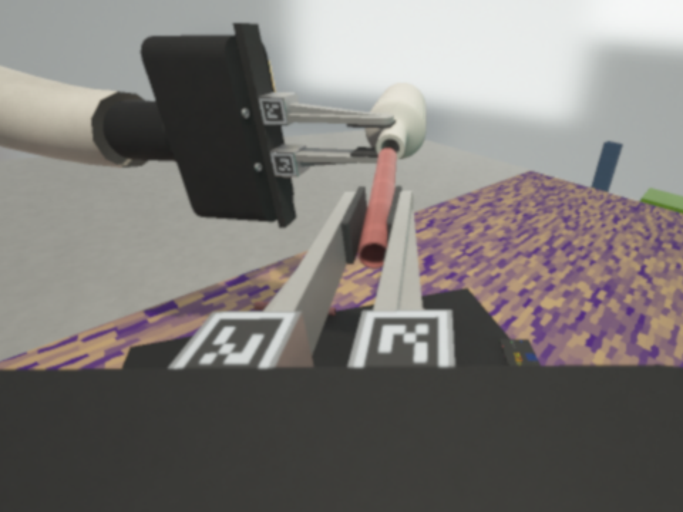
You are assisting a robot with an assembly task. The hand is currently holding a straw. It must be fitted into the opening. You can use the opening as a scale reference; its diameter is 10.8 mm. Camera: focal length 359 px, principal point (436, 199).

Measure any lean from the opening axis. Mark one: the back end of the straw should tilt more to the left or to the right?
left

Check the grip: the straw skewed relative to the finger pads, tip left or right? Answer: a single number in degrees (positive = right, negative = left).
-4.6

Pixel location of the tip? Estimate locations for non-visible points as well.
(387, 157)

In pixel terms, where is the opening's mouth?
(390, 147)

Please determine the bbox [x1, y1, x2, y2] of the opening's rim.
[380, 138, 399, 156]

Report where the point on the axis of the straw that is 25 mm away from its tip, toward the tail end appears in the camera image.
(385, 174)

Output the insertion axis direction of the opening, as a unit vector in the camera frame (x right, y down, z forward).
[-0.03, -0.42, 0.91]

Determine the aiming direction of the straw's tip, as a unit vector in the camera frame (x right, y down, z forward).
[-0.08, -0.42, 0.90]

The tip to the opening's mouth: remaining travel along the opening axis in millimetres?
Unclear at this size: roughly 0 to 21 mm. A closer look would help.

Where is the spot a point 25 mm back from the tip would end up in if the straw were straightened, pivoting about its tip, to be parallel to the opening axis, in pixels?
(382, 174)

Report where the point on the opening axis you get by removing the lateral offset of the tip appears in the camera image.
(387, 156)

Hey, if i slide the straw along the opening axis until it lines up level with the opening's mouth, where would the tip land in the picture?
(390, 148)
